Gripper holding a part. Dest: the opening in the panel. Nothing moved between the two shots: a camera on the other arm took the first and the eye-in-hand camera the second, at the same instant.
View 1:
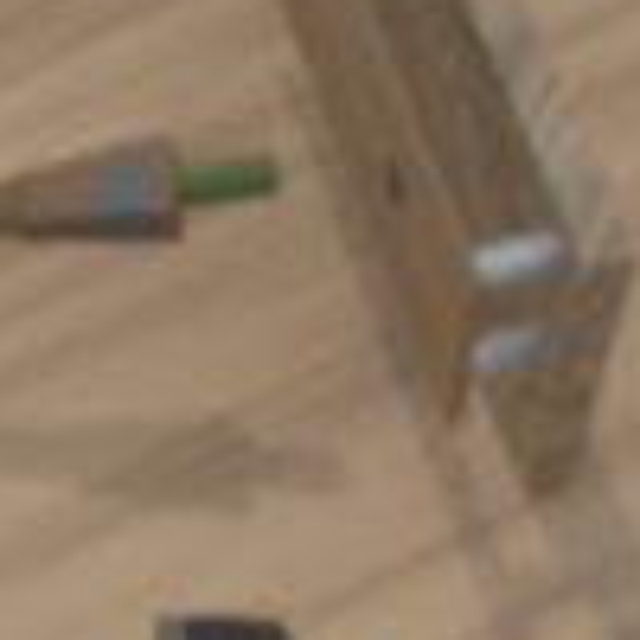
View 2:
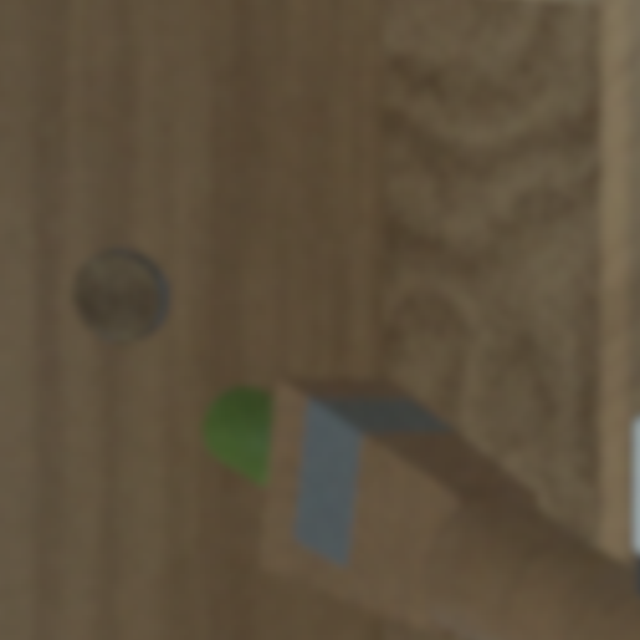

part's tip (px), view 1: (277, 174)
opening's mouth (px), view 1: (394, 183)
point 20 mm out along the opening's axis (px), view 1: (236, 222)
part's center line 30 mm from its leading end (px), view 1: (43, 204)
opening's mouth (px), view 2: (122, 295)
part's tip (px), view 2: (241, 424)
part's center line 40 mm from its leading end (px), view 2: (560, 604)
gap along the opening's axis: 12 mm
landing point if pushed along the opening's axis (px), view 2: (198, 428)
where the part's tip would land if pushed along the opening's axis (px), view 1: (368, 151)
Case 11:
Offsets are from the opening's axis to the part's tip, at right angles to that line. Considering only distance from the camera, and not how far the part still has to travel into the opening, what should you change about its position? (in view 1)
Move it closer to the camera
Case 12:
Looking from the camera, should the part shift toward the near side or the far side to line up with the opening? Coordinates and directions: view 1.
Near side
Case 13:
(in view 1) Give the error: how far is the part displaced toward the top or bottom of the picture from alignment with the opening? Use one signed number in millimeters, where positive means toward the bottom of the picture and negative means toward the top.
-4 mm
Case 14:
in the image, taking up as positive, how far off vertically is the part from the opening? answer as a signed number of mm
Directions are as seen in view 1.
+4 mm
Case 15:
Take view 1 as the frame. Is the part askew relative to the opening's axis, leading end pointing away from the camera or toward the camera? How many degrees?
toward, 16°
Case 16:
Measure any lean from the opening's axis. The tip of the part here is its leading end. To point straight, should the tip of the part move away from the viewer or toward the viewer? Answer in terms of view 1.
away
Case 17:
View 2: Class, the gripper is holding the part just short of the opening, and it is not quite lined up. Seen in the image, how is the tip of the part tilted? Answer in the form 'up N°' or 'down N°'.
up 15°
